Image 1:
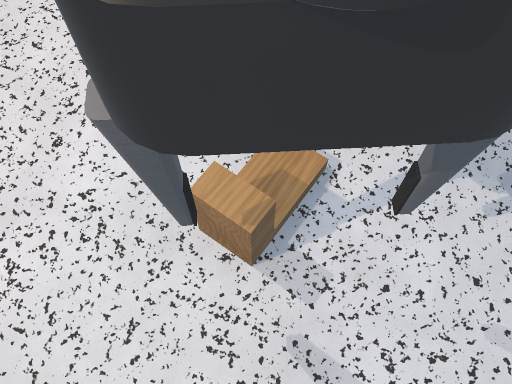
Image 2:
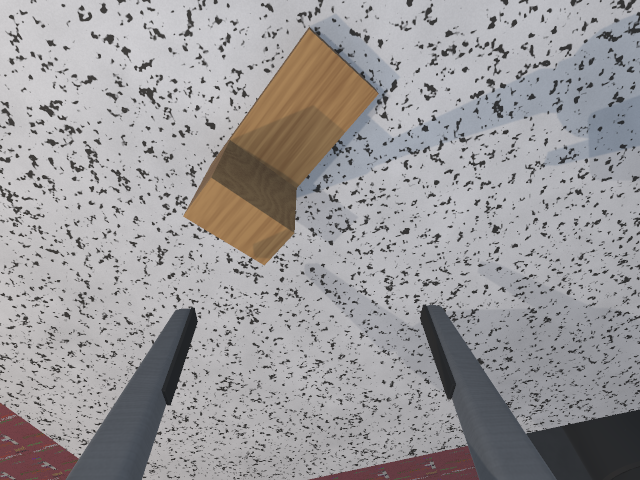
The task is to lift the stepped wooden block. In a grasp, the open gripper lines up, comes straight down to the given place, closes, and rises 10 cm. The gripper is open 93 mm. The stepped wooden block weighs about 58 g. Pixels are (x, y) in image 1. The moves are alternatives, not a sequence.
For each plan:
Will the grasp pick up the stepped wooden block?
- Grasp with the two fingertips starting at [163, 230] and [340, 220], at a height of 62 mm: No
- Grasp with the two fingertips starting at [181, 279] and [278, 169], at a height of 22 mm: Yes
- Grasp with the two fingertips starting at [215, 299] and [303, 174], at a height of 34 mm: Yes
